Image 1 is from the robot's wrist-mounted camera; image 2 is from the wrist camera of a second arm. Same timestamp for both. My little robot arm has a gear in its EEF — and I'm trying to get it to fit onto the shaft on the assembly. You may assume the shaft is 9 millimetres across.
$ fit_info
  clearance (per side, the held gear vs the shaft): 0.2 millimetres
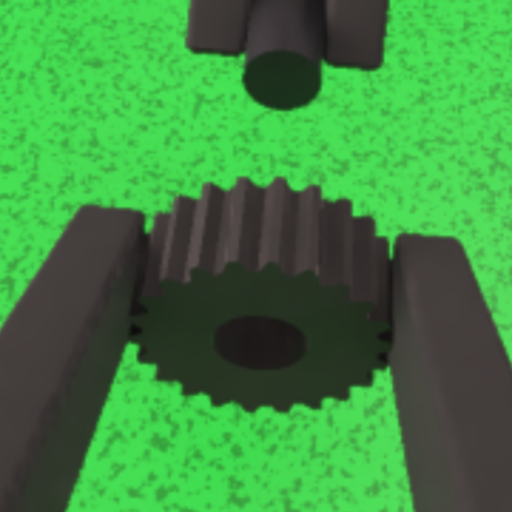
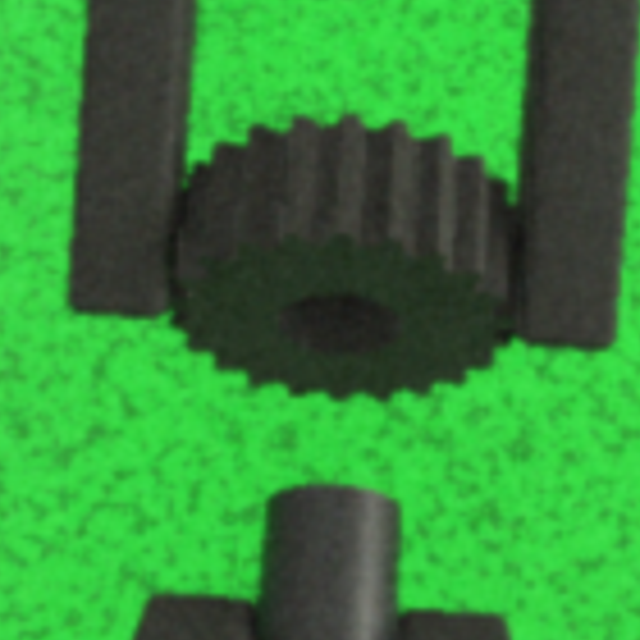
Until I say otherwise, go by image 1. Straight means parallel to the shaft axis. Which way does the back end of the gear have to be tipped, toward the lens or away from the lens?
Toward the lens
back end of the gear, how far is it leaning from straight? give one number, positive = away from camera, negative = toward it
+2°
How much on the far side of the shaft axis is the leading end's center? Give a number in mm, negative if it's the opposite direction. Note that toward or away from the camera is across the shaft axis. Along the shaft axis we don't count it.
9
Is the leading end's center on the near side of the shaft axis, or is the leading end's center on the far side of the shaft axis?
Far side
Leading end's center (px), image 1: (268, 259)
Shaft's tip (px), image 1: (282, 81)
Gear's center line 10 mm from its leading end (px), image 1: (260, 342)
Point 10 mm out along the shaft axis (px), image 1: (276, 143)
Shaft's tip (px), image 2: (334, 508)
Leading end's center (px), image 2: (340, 325)
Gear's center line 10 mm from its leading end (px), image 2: (348, 212)
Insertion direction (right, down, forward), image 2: [-0.05, 0.88, -0.47]
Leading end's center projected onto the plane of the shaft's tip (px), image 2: (325, 554)
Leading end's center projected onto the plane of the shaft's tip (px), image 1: (279, 139)
